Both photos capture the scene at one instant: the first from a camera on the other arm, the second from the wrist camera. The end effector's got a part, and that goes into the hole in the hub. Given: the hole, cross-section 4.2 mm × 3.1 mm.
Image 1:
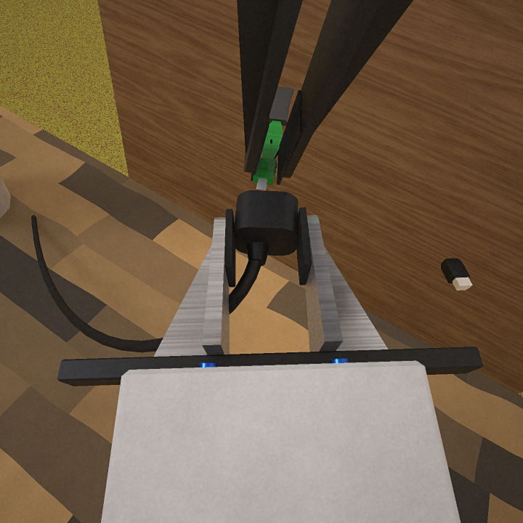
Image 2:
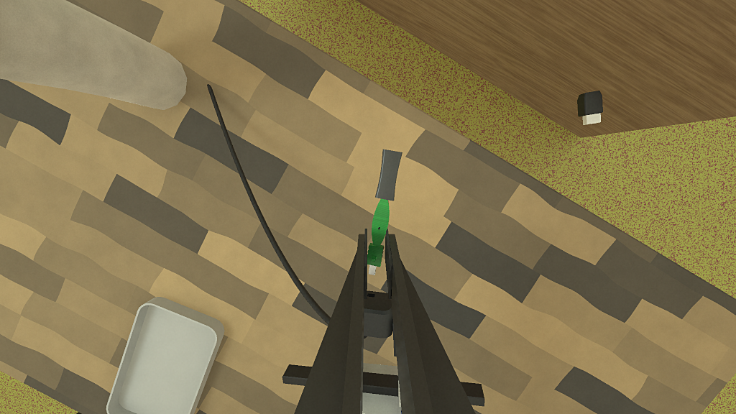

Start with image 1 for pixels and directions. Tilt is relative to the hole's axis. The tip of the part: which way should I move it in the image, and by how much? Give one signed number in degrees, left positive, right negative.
-7°

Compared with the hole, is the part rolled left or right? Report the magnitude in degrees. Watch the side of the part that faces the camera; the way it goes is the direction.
Can't tell exactly from this view: probably between 32° left and 9° right. A closer look or another angle would help.

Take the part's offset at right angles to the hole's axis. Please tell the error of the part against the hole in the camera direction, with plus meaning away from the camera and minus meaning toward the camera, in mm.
+3.4 mm

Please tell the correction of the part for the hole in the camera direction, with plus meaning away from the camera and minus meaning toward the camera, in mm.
-3.4 mm

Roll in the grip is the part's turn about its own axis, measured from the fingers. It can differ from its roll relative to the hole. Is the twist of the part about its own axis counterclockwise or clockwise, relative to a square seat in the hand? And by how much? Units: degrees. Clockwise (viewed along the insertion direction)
Unclear from this view: somewhere between 45° clockwise and 4° clockwise. I'd look again from closer, or from another side.

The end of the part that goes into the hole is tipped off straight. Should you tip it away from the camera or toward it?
away

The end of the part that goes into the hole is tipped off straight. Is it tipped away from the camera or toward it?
toward
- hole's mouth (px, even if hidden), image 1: [260, 210]
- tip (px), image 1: [260, 191]
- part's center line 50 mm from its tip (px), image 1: [278, 113]
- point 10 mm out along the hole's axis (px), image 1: [261, 189]
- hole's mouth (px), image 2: [371, 295]
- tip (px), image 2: [371, 273]
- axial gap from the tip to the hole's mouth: 11.6 mm
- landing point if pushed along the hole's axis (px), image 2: [371, 291]
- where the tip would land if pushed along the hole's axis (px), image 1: [259, 215]

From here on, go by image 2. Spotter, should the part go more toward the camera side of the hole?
Yes

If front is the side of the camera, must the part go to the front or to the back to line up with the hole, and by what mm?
To the front, 3.4 mm.
